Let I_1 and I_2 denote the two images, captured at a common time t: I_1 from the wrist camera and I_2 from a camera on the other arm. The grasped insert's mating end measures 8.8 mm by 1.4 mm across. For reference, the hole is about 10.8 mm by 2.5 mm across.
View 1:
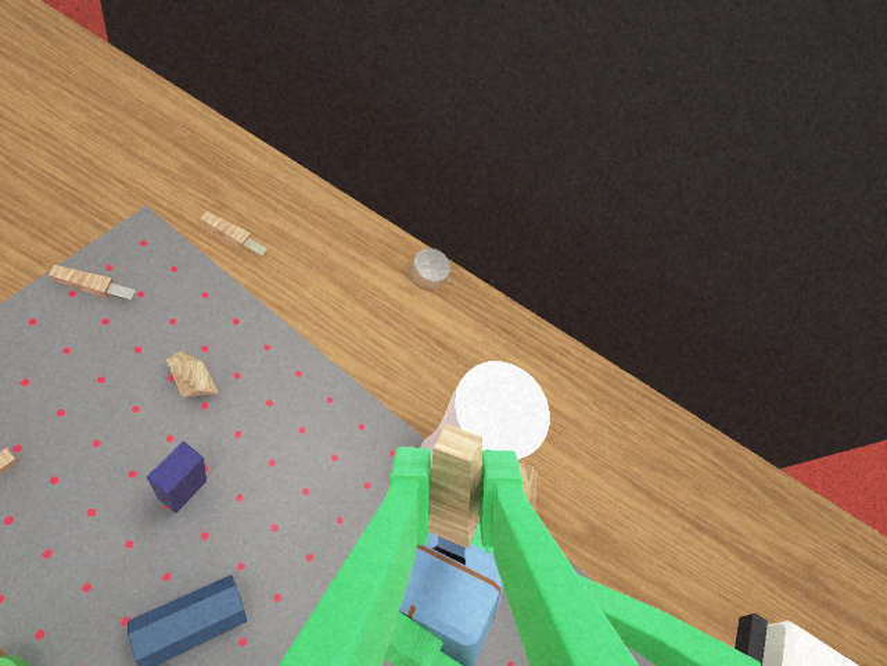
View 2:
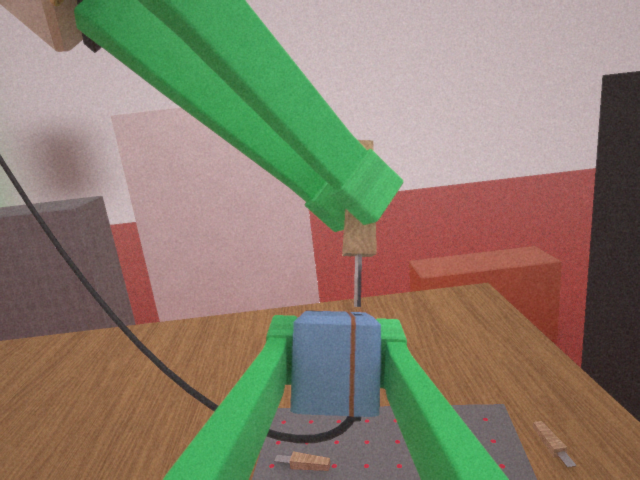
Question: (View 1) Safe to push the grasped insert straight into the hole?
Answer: Not yet. Twist the grasped insert 3° clockwise, as seen from its rear end. Then guide it straight in.
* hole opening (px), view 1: [450, 552]
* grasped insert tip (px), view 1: [451, 550]
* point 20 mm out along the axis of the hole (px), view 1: [452, 522]
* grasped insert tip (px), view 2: [357, 306]
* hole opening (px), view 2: [358, 314]
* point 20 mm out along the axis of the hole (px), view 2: [359, 257]
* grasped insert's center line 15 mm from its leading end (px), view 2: [358, 263]
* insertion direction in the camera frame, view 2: [-0.03, 0.99, -0.12]
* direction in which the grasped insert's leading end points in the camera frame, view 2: [-0.03, 0.99, -0.12]
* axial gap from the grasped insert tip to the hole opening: 2.7 mm
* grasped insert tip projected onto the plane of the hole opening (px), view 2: [357, 314]
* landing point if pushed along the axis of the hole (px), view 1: [451, 554]
